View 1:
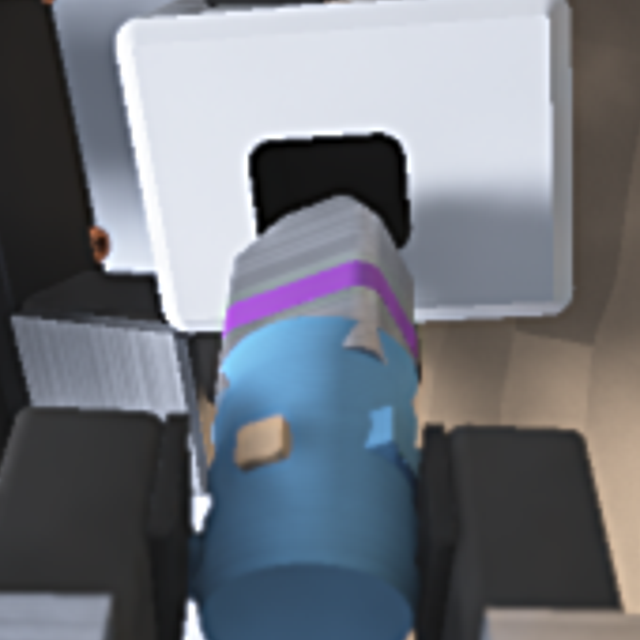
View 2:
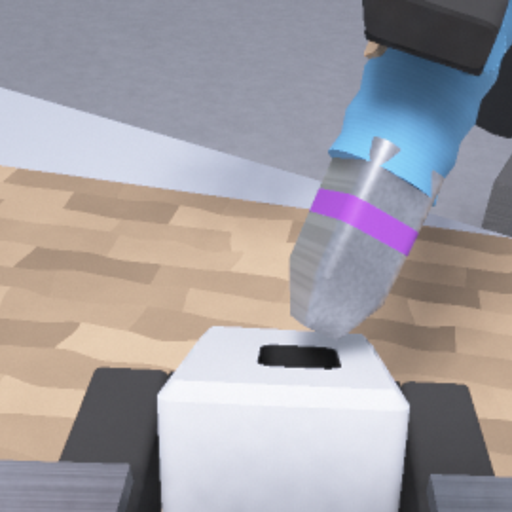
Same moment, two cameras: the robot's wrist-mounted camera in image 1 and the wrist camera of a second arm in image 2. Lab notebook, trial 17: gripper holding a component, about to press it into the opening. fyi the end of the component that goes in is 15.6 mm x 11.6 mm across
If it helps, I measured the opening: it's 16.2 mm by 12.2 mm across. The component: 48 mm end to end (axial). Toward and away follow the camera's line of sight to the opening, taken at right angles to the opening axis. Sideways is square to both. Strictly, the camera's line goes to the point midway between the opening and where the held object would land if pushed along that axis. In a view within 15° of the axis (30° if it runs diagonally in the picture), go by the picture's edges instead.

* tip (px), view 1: [326, 229]
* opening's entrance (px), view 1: [330, 197]
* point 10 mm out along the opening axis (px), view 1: [316, 223]
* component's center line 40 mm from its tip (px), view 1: [310, 539]
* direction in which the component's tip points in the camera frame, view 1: [-0.01, -0.79, 0.61]
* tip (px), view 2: [313, 327]
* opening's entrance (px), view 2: [299, 356]
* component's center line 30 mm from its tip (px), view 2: [405, 127]
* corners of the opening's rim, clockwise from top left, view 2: [261, 343], [335, 347], [343, 370], [255, 366]
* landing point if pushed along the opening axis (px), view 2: [312, 356]
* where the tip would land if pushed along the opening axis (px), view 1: [331, 217]
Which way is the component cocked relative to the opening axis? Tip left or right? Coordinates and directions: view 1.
left
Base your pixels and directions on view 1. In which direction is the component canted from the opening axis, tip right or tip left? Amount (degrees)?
left, 14°
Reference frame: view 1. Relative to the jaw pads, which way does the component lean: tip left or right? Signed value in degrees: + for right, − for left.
1
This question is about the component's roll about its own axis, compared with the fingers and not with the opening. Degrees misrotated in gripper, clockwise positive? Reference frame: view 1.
-29°
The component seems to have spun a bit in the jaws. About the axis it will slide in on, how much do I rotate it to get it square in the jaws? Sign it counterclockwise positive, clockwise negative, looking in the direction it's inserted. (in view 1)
-29°
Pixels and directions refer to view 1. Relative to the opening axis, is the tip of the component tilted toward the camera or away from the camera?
toward
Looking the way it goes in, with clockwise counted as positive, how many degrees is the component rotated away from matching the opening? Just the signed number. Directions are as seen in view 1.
-18
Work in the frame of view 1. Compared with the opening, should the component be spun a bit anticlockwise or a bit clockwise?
clockwise
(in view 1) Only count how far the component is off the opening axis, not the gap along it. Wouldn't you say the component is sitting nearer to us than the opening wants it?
No
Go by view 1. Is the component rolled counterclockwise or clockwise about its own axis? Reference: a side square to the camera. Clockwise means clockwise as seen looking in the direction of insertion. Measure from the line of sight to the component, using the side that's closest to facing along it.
counterclockwise
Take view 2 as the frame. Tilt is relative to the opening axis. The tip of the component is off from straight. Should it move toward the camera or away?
away
